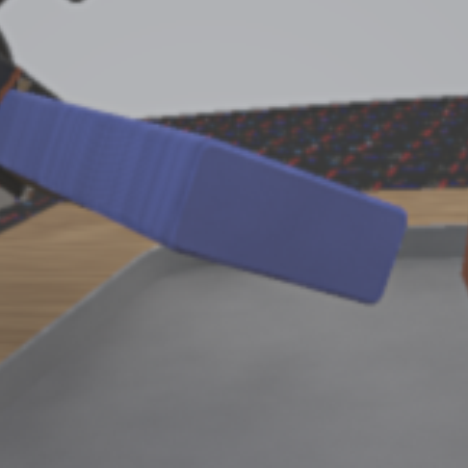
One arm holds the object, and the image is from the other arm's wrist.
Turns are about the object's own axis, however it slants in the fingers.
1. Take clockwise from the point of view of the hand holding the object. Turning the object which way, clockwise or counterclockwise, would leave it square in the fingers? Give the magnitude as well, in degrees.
Counterclockwise, 17 degrees
